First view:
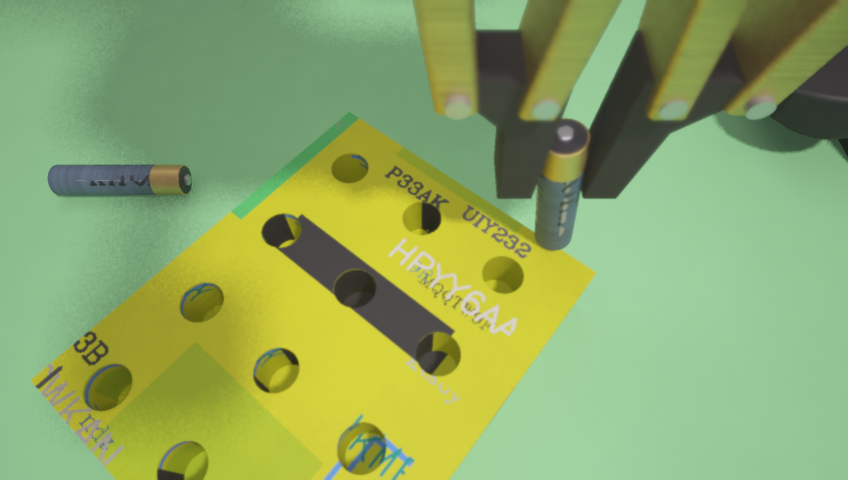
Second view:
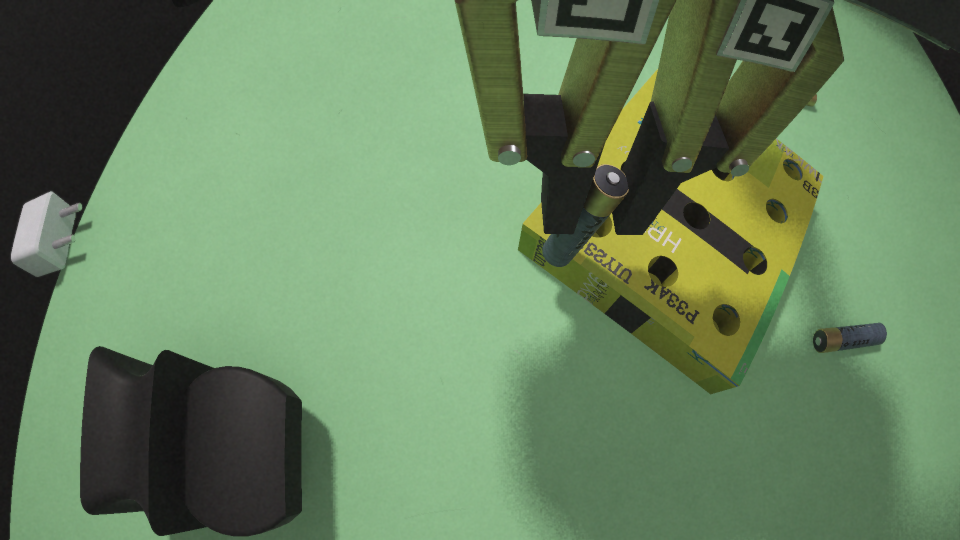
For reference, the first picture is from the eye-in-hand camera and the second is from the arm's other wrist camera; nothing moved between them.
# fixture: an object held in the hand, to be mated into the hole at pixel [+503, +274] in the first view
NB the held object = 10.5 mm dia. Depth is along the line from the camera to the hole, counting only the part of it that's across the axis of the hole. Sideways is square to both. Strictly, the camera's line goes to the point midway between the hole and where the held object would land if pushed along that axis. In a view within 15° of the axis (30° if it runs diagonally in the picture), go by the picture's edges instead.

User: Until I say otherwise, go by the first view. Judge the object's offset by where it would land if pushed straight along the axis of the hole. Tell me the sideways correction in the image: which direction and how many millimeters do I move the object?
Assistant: Left, 8.8 mm
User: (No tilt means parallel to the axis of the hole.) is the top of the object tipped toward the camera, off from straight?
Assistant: yes
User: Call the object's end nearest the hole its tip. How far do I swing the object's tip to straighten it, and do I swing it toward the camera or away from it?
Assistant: 5°, toward the camera
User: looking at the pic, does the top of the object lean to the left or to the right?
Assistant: left
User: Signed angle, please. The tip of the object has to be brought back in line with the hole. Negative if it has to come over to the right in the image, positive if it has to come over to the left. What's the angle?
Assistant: 9°
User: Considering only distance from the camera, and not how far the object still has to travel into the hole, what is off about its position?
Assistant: It is too far from the camera
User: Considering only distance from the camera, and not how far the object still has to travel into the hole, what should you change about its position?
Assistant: Move it closer to the camera
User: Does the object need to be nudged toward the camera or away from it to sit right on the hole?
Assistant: Toward it
